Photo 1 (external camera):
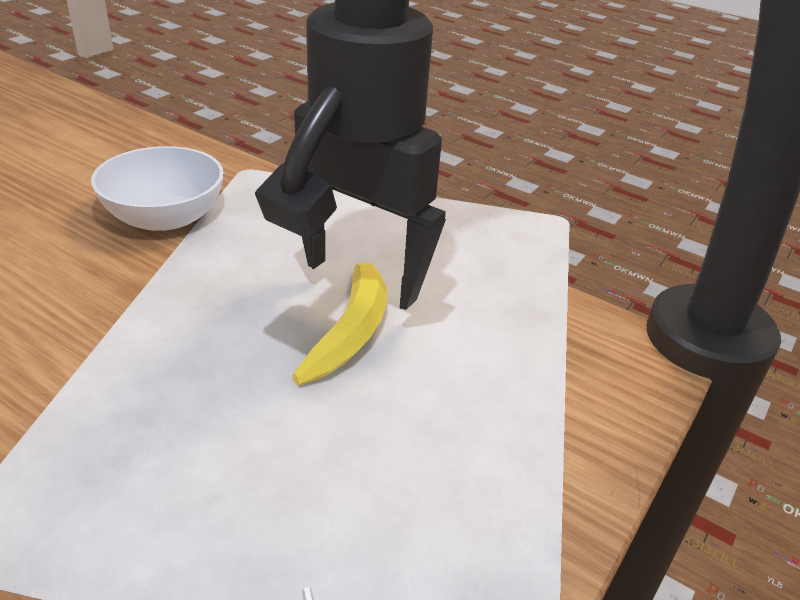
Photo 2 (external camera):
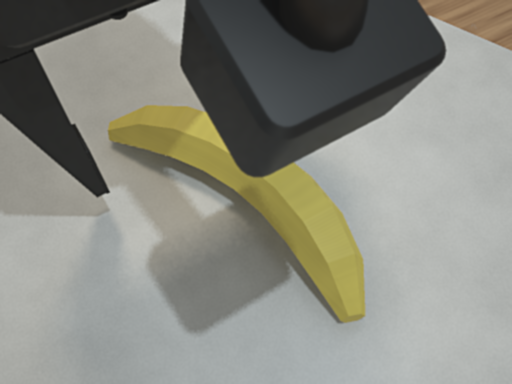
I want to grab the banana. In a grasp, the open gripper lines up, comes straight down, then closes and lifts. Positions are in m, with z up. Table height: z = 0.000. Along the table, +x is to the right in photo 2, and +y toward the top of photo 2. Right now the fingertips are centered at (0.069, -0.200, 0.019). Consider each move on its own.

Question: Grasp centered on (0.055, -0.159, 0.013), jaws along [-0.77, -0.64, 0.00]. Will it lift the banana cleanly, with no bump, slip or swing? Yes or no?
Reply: No

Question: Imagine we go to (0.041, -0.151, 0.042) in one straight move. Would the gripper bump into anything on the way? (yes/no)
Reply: no

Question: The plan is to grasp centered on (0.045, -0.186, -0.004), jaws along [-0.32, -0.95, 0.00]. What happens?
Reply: A finger hits the table on the way in.
